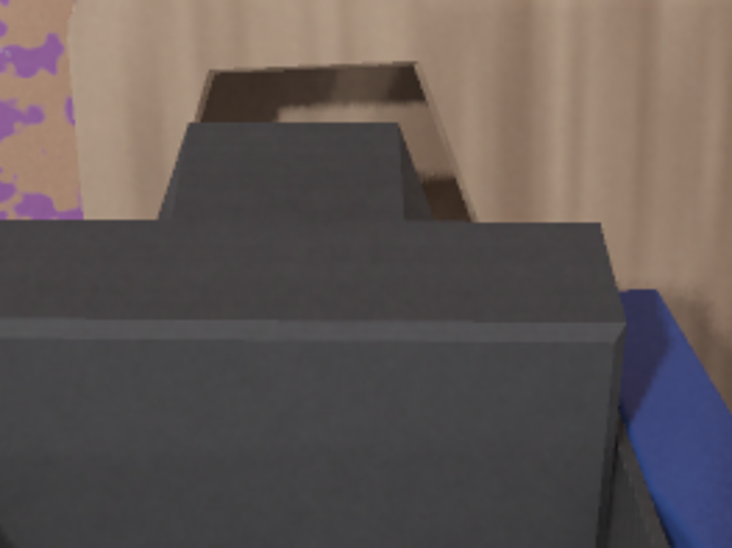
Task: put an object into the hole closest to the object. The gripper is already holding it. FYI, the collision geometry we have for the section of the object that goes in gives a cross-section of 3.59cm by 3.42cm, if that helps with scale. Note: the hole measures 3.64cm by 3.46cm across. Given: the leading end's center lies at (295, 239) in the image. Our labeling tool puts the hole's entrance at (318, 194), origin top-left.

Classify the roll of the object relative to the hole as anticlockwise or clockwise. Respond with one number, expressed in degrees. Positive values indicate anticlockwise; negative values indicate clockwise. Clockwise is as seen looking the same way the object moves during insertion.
-1

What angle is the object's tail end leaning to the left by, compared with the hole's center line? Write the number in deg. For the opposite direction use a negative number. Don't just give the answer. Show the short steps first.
Leading end at (295, 239)
30 mm back along its center line: (285, 449)
If it were straight, that would be at (304, 419)
The difference has a component of 21.1 px to the left
At about 11.03 px/mm, that's 21.1 / 11.03 = 1.9 mm
Its tail end leans asin(1.9 / 30) = 4° that way, so its leading end points to the right
Answer: 4

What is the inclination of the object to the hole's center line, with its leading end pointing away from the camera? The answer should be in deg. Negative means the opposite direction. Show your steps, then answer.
If it were straight, the object would be seen about 32° from end-on
It's seen about 38° from end-on
Its tail end leans 38 - 32 = 6° further from the camera, so its leading end points nearer to the camera
Answer: -6

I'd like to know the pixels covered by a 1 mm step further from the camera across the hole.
7.7

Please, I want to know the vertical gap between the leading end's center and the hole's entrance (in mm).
8.3
